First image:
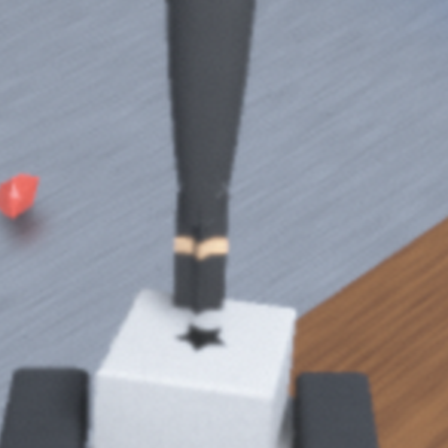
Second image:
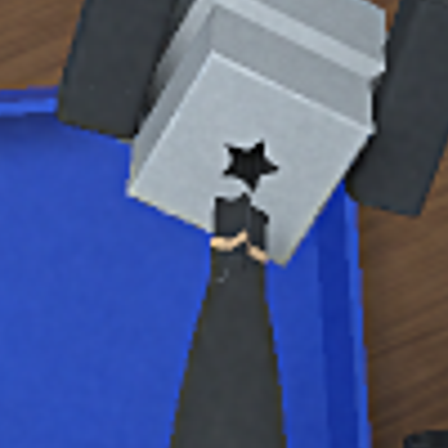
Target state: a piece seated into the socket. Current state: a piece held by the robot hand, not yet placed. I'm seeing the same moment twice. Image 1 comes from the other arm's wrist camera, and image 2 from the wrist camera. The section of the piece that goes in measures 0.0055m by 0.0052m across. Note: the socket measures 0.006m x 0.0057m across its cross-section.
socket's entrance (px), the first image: (201, 337)
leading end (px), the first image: (198, 305)
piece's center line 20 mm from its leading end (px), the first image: (206, 126)
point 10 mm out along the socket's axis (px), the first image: (207, 250)
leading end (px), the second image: (238, 211)
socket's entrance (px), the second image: (249, 164)
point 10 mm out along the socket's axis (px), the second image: (247, 218)
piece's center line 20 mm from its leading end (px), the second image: (231, 344)
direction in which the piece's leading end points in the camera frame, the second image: [-0.04, -0.61, 0.79]
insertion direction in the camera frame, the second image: [-0.05, -0.53, 0.85]
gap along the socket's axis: 1.1 mm
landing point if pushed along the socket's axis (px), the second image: (238, 205)
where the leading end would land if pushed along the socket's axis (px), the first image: (198, 314)
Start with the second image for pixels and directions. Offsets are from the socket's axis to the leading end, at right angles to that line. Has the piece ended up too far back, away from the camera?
Yes
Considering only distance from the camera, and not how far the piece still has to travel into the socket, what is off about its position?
It is too far from the camera
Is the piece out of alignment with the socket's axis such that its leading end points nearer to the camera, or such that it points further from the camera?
nearer
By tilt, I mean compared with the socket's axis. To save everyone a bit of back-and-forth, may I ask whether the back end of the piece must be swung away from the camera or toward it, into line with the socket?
Toward
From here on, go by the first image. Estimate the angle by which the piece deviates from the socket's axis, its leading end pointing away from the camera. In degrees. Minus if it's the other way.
-5
